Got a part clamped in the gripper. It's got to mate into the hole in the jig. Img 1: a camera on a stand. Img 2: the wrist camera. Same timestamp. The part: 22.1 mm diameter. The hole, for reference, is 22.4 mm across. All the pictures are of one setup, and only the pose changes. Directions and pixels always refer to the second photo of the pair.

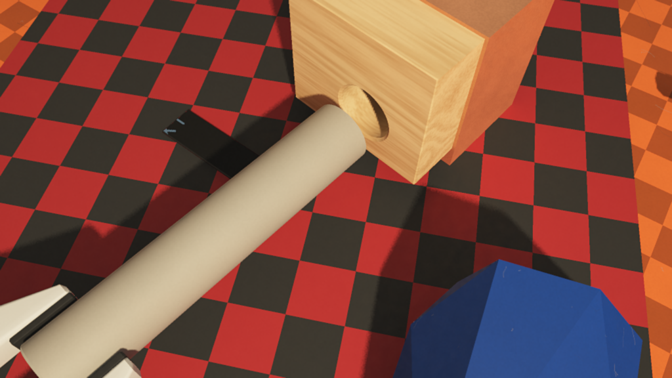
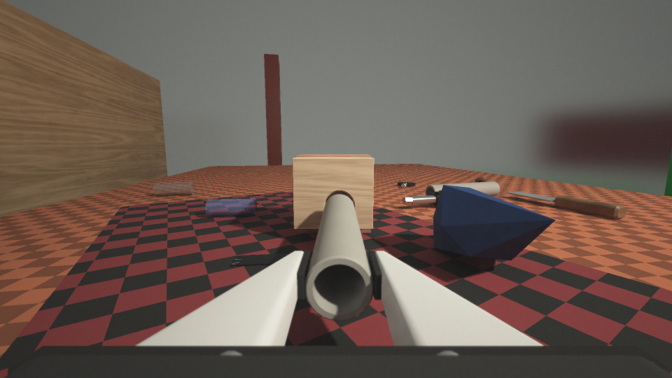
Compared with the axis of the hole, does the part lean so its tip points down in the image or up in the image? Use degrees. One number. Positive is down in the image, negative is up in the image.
0
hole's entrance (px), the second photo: [339, 205]
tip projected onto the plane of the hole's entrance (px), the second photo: [339, 205]

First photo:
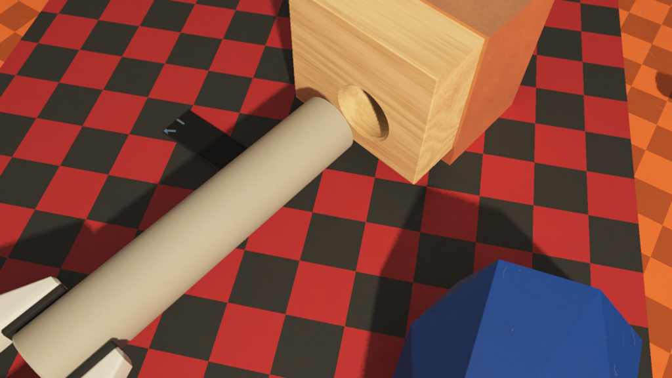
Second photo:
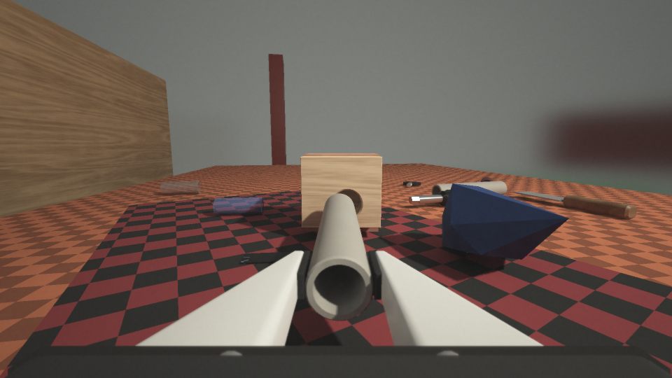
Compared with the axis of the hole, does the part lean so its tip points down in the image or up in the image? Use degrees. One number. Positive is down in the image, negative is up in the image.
0
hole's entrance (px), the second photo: [347, 204]
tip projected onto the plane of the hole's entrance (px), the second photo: [339, 205]

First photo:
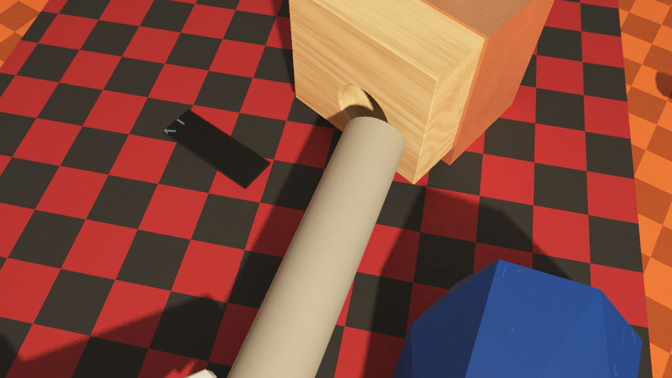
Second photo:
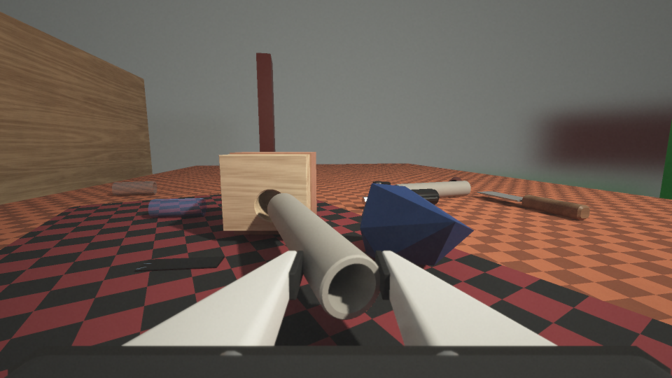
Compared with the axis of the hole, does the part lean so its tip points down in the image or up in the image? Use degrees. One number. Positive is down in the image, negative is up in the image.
-1
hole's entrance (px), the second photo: [270, 205]
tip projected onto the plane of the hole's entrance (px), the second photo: [284, 206]
